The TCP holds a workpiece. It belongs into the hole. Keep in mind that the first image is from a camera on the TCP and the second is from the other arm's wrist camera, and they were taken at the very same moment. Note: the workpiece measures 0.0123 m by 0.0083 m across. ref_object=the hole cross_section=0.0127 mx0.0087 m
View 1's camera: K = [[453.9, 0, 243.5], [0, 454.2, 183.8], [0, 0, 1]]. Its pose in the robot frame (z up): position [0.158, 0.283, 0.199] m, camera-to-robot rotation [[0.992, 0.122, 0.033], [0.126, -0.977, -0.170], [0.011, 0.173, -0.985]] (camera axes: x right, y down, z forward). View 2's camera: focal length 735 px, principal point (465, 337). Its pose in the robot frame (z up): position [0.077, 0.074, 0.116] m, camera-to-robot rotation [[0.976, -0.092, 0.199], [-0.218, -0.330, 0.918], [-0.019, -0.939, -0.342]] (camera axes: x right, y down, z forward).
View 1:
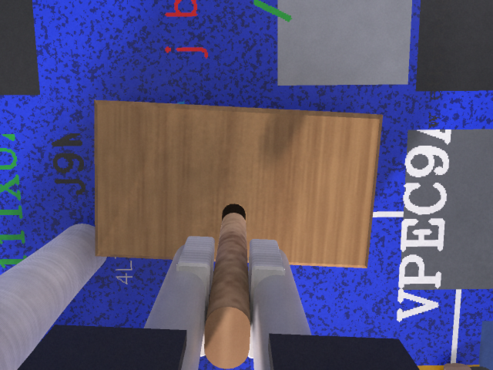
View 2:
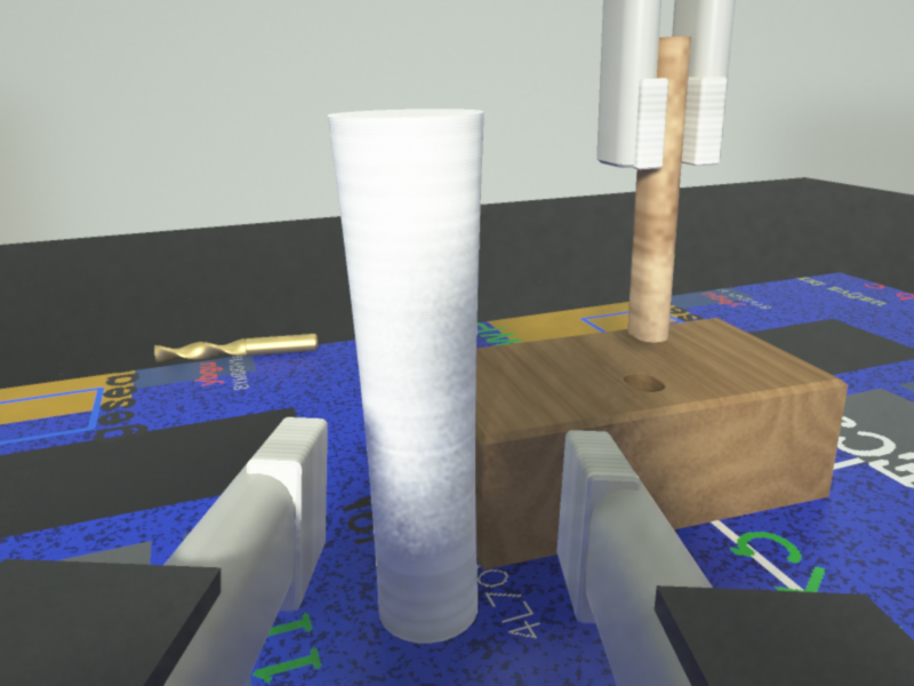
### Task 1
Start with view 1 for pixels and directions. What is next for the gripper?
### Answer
It's lined up and straight, so guide it straight in.
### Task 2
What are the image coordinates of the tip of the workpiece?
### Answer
(233, 230)
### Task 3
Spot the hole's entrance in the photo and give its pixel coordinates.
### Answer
(233, 220)
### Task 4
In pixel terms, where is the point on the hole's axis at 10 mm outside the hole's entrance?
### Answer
(233, 227)
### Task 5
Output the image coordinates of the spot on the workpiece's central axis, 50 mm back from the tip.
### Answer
(230, 289)
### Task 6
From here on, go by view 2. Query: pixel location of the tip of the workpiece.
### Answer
(647, 334)
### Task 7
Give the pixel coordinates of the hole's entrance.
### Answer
(644, 382)
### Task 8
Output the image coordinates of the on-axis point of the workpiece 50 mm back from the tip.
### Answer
(660, 137)
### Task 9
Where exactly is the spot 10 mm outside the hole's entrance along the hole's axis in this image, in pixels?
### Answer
(646, 347)
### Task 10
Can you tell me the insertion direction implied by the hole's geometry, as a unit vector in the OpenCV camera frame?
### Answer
[0.02, 0.94, 0.34]
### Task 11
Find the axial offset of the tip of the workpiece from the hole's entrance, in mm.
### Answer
14 mm
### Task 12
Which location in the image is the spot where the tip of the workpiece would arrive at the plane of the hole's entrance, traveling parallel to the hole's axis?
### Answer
(644, 382)
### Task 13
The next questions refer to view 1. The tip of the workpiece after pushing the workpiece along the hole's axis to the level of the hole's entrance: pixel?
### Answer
(233, 220)
